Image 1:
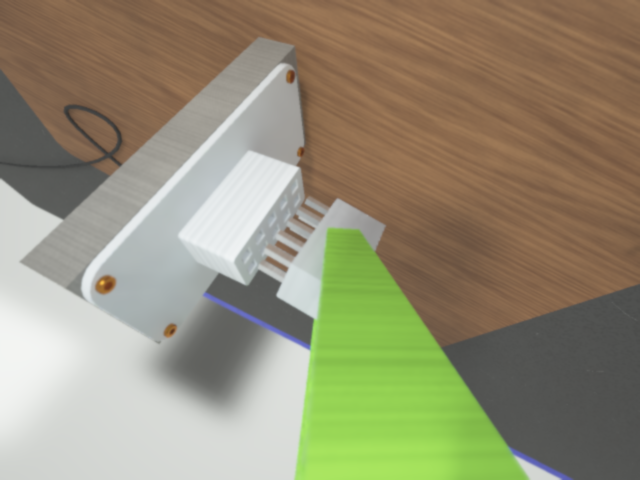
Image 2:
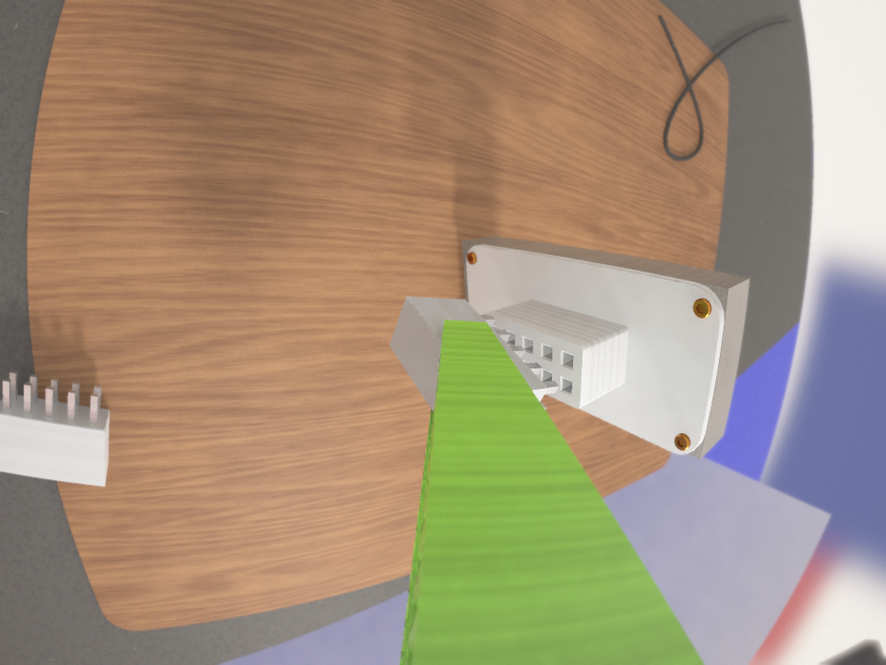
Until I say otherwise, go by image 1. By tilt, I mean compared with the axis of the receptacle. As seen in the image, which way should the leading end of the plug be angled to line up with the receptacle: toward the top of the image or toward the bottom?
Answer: bottom

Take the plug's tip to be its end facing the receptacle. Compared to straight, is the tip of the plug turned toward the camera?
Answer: Yes
